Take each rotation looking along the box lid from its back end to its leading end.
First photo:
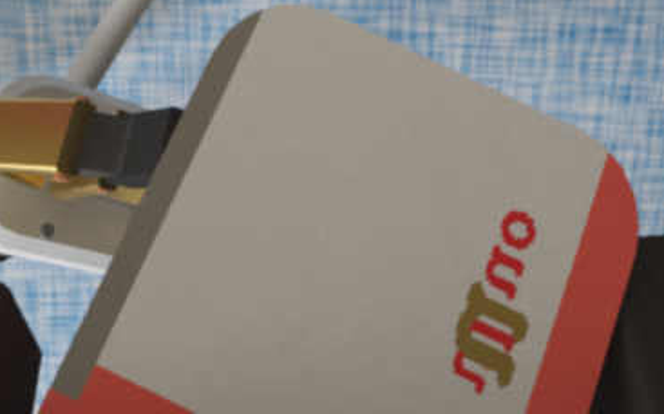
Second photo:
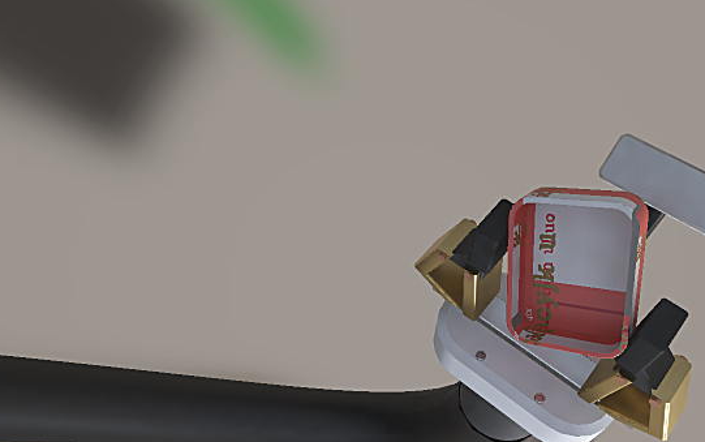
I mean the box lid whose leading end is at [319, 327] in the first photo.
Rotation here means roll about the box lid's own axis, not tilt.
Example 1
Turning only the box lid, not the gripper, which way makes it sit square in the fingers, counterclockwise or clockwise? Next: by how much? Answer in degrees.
27° counterclockwise

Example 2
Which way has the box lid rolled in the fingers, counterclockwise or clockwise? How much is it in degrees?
27° clockwise
